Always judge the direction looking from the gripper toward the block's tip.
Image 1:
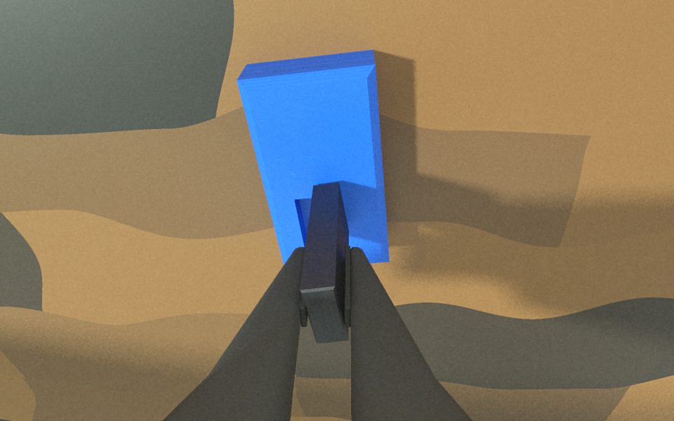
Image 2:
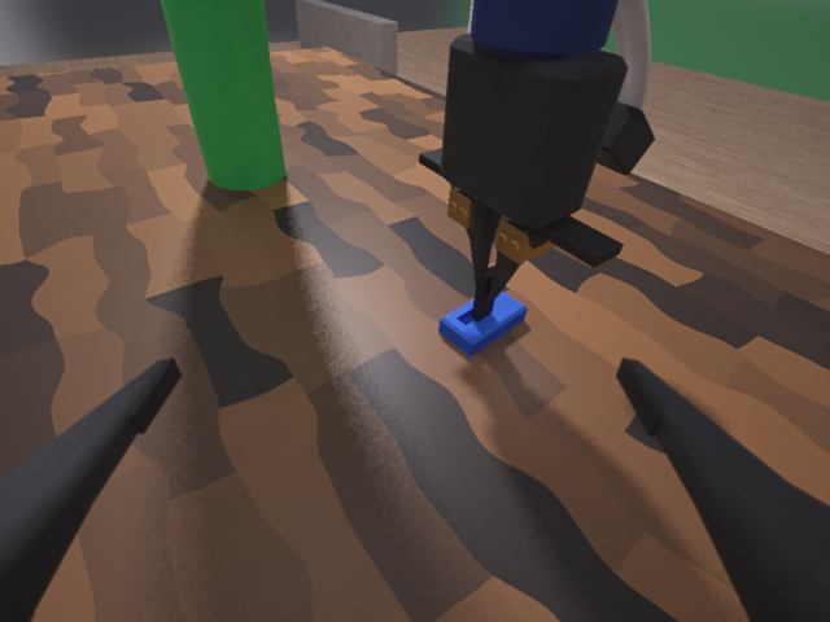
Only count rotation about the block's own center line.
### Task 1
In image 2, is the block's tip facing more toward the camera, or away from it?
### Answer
Away
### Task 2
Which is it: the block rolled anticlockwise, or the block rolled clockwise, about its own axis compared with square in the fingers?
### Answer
Anticlockwise
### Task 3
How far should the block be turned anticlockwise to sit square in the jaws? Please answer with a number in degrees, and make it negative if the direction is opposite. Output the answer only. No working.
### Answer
-9
